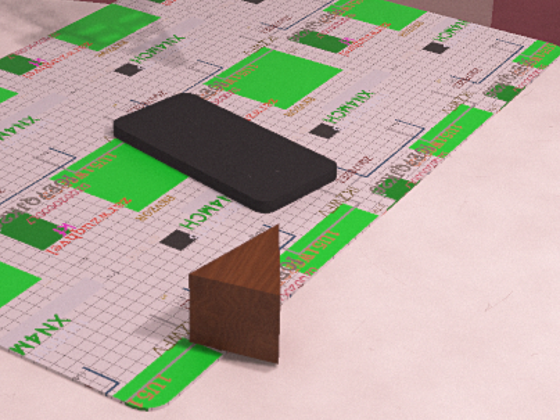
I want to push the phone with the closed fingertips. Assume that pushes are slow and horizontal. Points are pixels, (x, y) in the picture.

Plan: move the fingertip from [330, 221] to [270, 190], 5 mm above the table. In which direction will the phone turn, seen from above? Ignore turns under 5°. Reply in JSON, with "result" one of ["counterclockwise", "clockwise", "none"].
{"result": "none"}
